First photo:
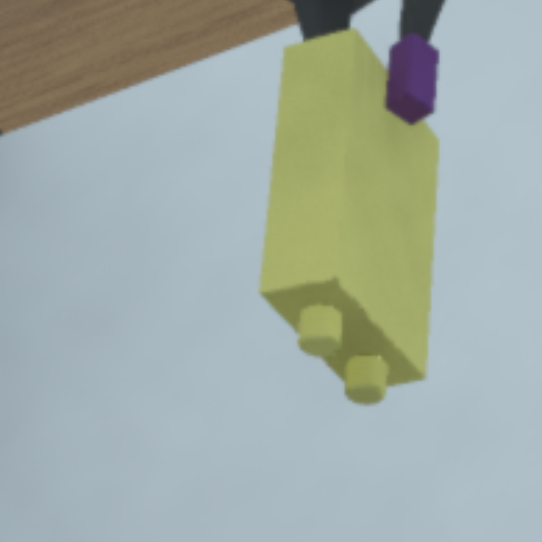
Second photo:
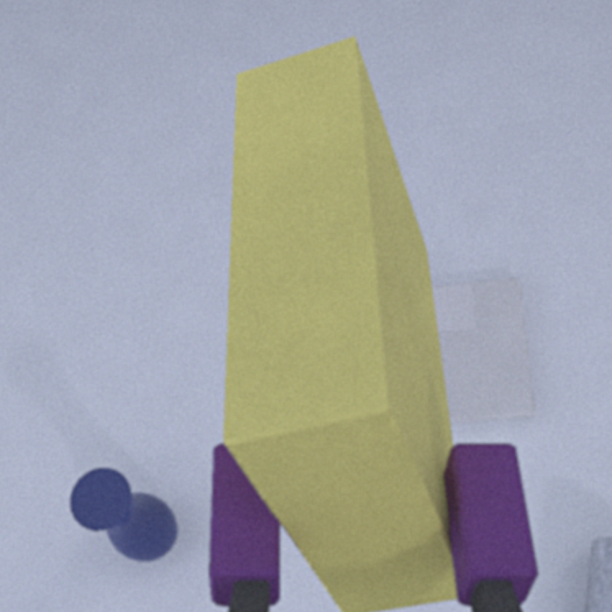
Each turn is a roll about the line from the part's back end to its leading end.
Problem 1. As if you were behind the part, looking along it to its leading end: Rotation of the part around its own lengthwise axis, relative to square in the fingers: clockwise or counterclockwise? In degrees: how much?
counterclockwise, 20°
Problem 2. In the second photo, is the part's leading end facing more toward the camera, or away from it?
away
